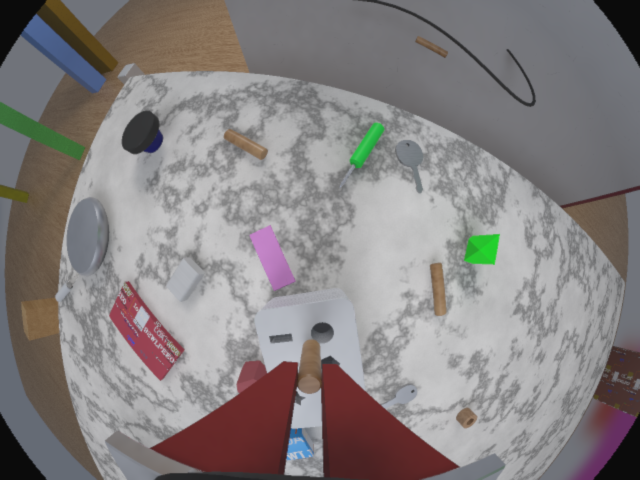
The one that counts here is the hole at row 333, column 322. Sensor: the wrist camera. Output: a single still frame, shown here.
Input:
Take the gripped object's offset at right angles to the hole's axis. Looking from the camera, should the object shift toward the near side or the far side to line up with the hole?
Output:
Near side

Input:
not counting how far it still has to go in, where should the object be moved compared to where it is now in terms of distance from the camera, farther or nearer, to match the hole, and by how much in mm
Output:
nearer, 8.9 mm

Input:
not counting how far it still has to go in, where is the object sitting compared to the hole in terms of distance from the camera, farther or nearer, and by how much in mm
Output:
farther, 8.9 mm

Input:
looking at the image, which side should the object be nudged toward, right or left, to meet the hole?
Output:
right

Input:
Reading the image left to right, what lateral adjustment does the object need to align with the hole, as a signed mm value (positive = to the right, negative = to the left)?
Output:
+6.9 mm

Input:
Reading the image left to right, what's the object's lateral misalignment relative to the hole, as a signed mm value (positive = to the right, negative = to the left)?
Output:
-6.9 mm
